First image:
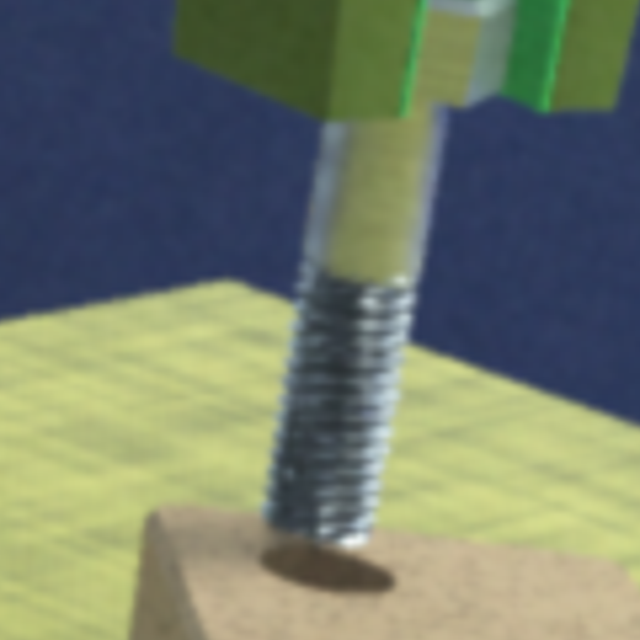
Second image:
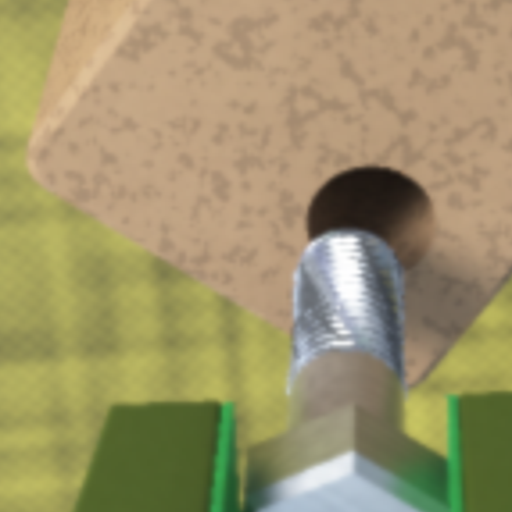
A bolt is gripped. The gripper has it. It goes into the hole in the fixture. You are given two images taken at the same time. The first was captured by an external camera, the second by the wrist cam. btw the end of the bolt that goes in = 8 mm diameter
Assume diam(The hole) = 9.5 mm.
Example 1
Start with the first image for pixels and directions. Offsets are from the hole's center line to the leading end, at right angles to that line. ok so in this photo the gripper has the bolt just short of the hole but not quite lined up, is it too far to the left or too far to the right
too far to the left
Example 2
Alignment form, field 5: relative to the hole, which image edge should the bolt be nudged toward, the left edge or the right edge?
Right edge
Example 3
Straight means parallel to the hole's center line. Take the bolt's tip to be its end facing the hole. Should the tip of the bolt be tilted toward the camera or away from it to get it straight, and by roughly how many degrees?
Toward the camera, 1.5°
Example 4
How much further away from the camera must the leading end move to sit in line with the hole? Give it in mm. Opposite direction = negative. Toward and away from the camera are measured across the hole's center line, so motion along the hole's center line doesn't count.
-3
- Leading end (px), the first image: x=315, y=527
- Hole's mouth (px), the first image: x=328, y=570
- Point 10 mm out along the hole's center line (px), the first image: x=349, y=427
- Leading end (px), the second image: x=349, y=275
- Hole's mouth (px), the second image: x=371, y=223
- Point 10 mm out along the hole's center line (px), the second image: x=370, y=290
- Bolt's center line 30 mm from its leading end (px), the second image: x=345, y=492
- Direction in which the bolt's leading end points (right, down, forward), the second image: [-0.03, -0.40, 0.92]
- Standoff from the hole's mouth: 2 mm
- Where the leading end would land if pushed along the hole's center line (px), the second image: x=349, y=263
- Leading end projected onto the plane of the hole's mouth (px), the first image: x=311, y=551
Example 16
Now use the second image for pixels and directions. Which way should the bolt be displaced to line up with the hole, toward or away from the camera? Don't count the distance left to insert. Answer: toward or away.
toward
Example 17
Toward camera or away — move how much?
3 mm toward the camera.
